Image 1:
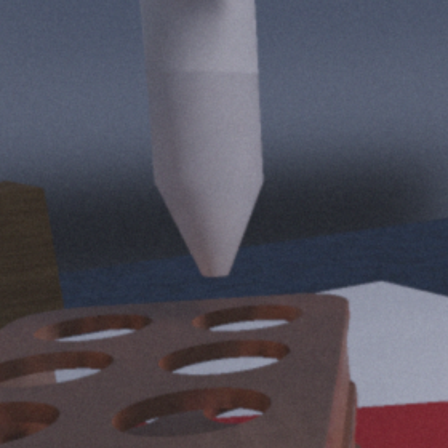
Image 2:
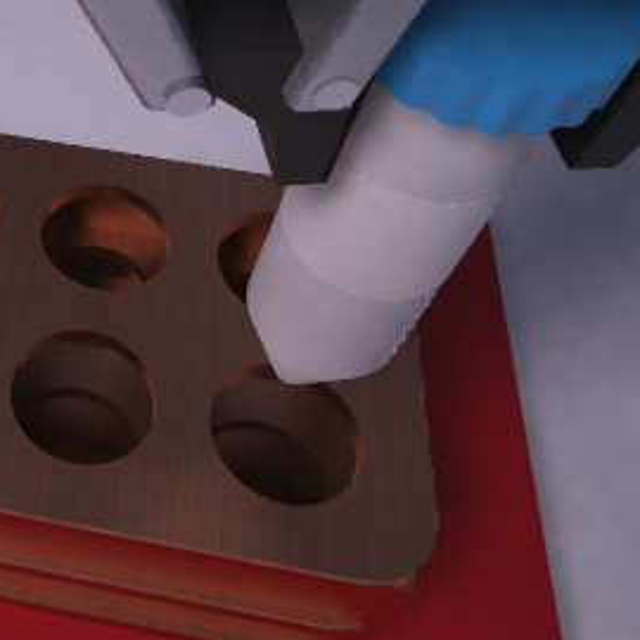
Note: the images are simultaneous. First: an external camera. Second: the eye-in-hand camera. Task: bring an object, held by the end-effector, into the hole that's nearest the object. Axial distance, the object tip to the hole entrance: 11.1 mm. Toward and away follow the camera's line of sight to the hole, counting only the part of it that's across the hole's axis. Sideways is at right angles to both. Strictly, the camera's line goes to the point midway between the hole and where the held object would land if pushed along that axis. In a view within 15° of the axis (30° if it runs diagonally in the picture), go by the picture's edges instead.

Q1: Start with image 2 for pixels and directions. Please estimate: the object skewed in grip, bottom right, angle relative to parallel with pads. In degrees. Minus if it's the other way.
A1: 0

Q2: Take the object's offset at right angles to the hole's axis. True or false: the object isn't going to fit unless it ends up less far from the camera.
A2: True

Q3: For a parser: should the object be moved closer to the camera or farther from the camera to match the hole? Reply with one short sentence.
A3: It should be moved closer to the camera.

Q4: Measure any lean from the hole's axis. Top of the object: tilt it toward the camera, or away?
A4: Away

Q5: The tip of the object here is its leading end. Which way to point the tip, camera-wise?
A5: Toward the camera.
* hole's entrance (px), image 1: (248, 317)
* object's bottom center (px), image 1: (215, 274)
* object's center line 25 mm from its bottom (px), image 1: (208, 166)
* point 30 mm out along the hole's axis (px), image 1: (233, 192)
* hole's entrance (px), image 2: (285, 431)
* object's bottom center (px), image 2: (291, 368)
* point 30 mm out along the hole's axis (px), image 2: (328, 345)
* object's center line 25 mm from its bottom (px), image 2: (329, 297)
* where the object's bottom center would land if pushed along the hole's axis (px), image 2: (277, 398)
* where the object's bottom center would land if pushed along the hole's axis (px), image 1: (221, 320)
